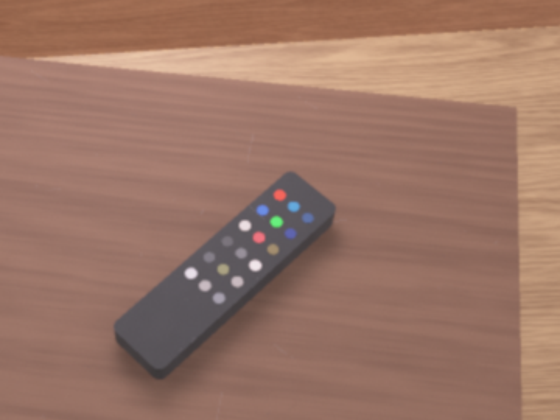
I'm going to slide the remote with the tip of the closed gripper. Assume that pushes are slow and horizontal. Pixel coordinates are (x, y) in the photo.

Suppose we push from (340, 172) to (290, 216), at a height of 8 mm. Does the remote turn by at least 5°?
No
